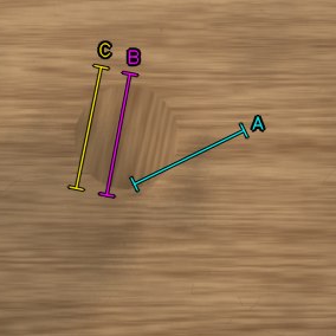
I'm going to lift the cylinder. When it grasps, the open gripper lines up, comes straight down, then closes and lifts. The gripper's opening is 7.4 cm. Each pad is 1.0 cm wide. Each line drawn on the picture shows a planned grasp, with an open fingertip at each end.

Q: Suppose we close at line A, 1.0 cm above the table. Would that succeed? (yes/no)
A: no
